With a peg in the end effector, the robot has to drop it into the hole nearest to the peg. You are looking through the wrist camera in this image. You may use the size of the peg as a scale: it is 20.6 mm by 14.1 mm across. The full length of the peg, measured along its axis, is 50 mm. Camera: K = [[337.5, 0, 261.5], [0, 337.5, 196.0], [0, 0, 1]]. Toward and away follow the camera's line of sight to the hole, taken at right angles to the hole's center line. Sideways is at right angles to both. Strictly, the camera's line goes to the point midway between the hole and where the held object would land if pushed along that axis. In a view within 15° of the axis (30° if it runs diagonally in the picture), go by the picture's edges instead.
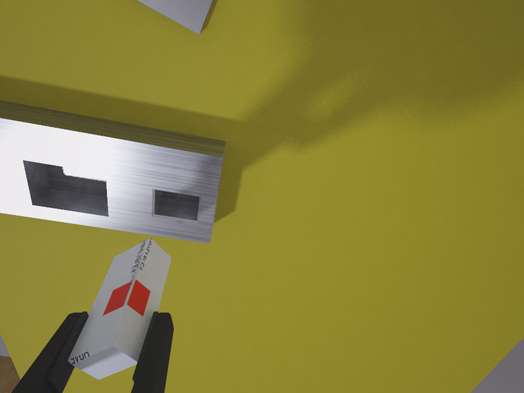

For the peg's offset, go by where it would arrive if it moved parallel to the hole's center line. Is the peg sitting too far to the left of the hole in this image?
Yes
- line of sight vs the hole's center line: 38°
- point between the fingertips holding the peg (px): [123, 318]
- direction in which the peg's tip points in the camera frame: [-0.04, -0.56, 0.83]
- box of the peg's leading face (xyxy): [119, 238, 168, 271]
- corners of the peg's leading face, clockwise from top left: [119, 255], [150, 238], [168, 255], [137, 271]

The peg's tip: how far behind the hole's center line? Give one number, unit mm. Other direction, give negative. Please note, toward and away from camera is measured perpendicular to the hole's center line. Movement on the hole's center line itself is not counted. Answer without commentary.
14.7

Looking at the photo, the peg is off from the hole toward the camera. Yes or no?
No

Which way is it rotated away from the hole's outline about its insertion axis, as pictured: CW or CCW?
CCW
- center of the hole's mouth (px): [176, 207]
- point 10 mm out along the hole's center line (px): [171, 219]

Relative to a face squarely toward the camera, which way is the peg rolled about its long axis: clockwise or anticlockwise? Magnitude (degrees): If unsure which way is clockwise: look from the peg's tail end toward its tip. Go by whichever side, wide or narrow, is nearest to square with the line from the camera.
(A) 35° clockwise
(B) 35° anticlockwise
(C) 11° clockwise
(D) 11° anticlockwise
A
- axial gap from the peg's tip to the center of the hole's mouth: 22.3 mm
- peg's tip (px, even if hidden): [144, 255]

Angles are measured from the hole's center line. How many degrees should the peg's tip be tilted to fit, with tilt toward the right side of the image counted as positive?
2°

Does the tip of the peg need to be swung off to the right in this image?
Yes.

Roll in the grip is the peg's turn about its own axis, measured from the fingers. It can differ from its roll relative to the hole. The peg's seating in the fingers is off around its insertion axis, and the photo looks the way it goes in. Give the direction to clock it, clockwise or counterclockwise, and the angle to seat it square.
clockwise, 31°

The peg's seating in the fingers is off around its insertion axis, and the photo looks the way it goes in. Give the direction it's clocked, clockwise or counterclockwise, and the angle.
counterclockwise, 31°
